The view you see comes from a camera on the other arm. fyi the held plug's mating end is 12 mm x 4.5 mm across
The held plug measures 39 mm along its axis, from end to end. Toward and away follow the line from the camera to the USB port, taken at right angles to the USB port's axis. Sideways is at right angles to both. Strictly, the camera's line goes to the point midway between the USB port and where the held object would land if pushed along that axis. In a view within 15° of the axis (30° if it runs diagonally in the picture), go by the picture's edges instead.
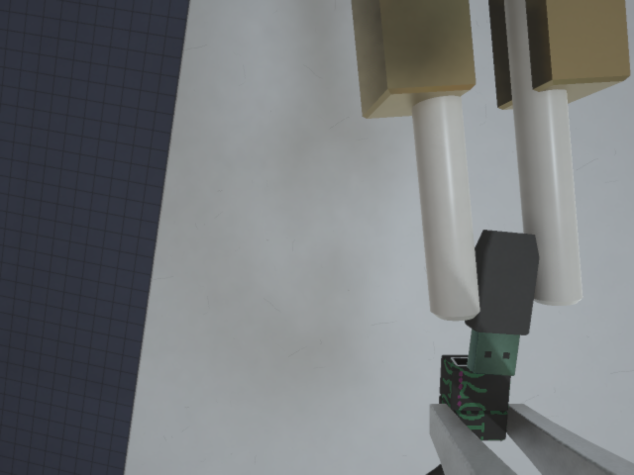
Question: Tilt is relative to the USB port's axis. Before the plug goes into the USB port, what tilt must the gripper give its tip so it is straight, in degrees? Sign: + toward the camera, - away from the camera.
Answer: -7°

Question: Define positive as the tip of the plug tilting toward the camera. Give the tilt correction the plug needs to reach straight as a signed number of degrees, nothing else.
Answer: -7

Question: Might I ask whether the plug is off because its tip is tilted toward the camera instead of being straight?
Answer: Yes

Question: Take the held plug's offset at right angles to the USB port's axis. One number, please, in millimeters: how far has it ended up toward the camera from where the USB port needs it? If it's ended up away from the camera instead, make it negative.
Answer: +10.0 mm

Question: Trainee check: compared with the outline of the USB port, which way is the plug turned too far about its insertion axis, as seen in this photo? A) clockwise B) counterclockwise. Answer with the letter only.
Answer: B

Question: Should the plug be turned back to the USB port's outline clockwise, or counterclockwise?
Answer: clockwise

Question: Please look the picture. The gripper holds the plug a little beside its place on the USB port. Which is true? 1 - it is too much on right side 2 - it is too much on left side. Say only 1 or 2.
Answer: 1

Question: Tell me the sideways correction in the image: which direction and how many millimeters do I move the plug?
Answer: Left, 4.3 mm

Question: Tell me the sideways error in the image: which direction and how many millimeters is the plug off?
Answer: Right, 4.3 mm

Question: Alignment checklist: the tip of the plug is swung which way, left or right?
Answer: left

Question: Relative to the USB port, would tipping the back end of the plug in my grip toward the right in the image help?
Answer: No

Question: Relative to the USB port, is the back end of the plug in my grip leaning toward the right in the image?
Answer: Yes
